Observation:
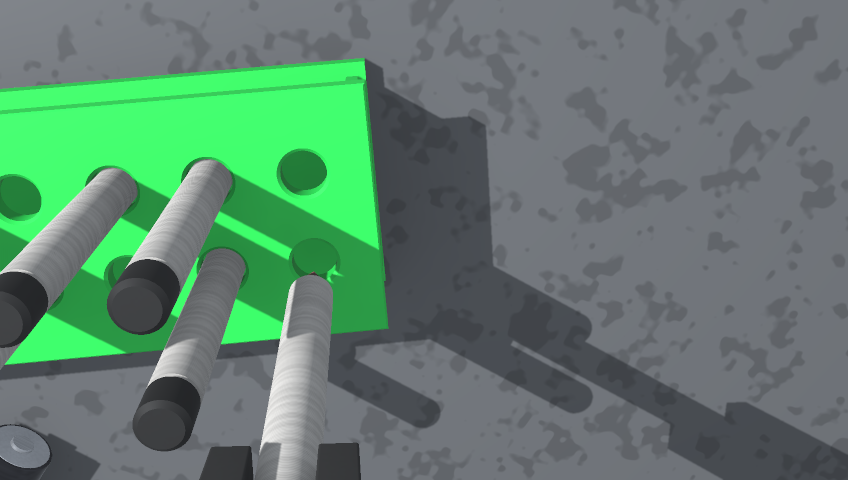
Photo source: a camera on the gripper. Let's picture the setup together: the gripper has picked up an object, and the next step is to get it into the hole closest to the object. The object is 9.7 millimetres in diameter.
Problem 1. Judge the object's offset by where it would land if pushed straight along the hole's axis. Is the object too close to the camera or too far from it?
Too far

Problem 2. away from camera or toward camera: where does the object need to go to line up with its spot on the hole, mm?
toward camera, 1.5 mm
